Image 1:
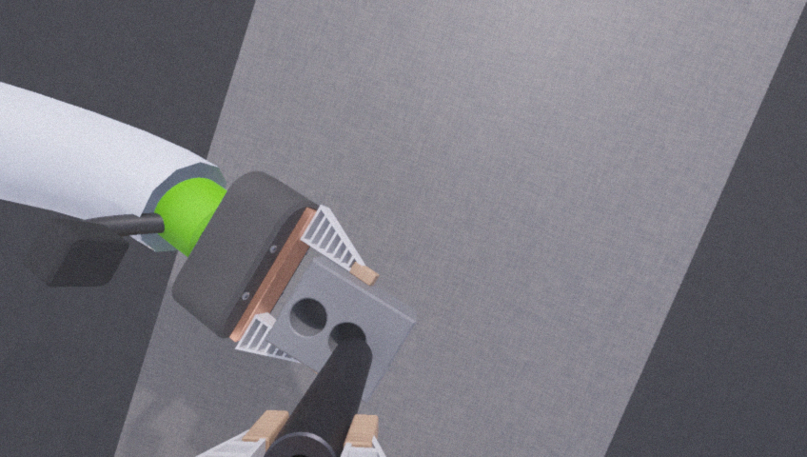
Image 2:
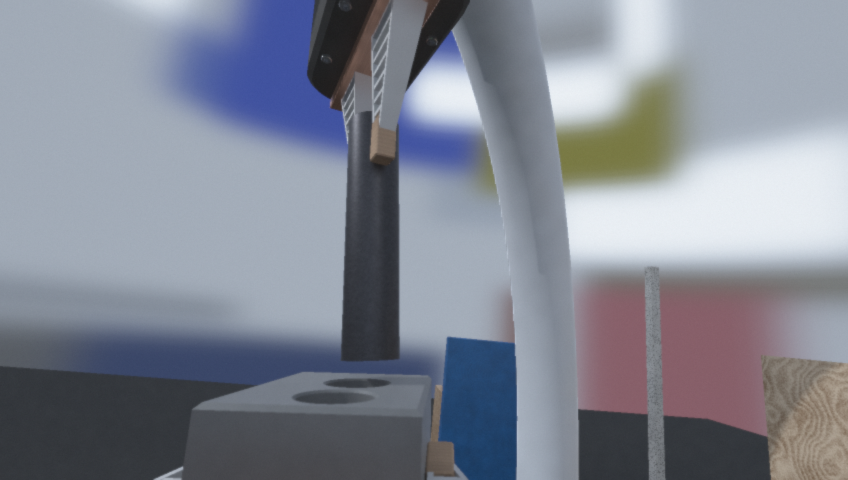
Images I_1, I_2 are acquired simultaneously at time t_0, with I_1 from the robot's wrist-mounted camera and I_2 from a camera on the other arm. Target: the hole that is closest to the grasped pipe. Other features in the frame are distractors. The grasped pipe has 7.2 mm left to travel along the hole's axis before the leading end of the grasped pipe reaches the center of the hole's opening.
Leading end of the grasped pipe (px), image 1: (352, 357)
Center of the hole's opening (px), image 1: (346, 342)
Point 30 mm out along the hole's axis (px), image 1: (333, 360)
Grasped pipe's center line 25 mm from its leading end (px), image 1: (345, 374)
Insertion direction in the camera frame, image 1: [0.04, 0.00, 1.00]
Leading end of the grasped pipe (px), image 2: (370, 359)
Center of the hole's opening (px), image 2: (357, 382)
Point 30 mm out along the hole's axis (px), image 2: (362, 296)
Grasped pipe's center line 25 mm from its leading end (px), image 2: (371, 292)
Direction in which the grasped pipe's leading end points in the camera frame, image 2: [0.02, 0.97, -0.25]
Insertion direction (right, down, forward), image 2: [-0.02, 0.98, -0.22]
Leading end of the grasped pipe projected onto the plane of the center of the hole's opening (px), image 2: (369, 380)
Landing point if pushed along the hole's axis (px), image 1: (355, 352)

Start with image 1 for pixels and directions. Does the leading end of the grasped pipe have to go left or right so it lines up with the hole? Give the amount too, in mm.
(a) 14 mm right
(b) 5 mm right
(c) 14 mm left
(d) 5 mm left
d

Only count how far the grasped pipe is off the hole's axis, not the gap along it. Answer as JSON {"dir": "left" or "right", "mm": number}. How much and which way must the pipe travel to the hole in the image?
{"dir": "left", "mm": 5}

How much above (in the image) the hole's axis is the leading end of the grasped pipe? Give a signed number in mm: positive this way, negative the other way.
-6

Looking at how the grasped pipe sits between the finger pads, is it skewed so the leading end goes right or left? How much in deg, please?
3° left

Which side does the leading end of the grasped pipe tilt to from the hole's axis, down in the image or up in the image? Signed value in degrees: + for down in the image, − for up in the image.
2

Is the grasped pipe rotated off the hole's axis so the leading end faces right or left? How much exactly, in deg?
3° left
